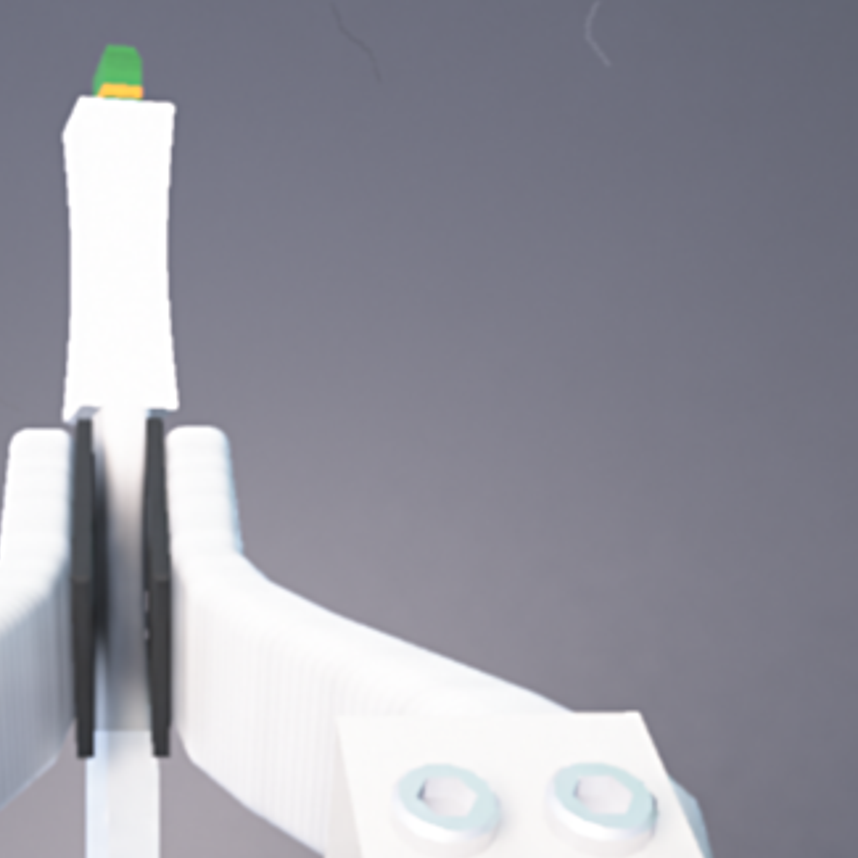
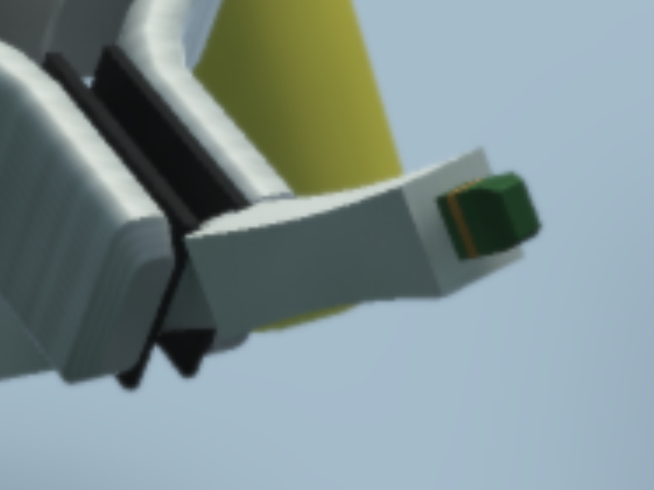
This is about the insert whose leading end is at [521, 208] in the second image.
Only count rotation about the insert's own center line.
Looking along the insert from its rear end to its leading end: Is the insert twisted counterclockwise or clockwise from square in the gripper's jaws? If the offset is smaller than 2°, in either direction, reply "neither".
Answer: clockwise

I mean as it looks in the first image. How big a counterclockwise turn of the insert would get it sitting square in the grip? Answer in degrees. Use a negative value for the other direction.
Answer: 12

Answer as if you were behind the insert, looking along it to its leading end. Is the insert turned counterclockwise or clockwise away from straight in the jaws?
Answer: clockwise
